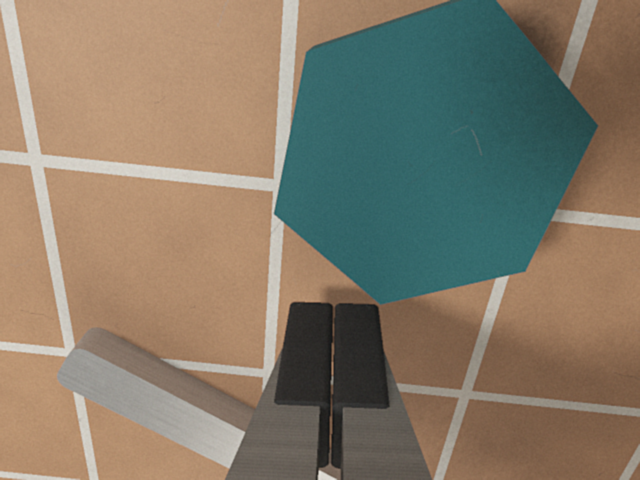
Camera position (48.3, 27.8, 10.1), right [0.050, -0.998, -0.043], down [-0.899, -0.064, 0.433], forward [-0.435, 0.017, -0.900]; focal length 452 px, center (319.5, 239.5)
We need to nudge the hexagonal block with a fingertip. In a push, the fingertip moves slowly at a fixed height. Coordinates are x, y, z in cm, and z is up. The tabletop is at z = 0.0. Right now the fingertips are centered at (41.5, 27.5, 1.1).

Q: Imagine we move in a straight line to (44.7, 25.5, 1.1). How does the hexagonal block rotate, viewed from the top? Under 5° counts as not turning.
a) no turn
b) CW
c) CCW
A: c
